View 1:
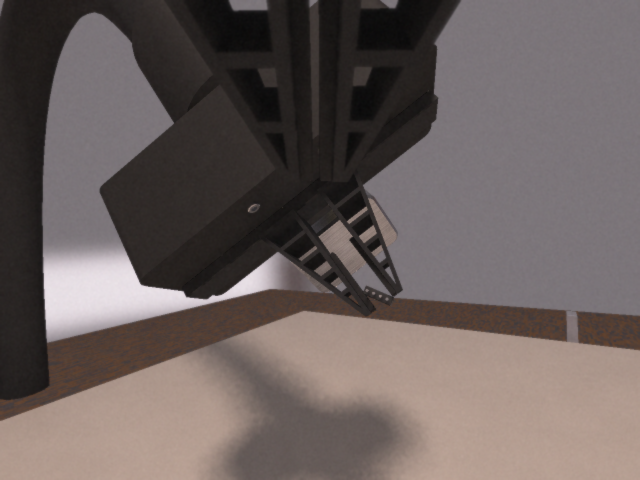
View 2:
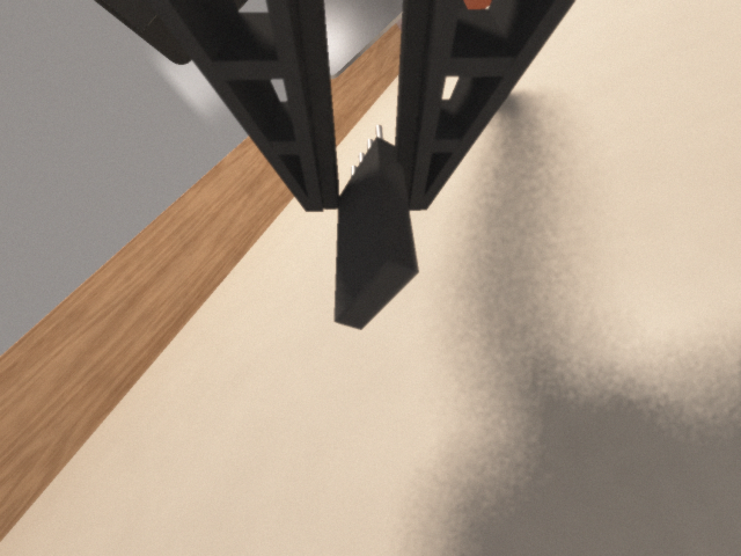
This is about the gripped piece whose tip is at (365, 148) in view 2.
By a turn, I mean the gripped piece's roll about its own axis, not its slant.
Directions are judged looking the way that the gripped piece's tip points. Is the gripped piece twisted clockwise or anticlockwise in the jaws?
Clockwise

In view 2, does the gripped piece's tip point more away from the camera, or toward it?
Away

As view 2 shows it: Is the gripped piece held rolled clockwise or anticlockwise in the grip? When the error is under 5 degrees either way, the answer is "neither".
Clockwise

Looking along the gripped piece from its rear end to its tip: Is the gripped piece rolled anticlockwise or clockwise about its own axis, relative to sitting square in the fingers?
Clockwise
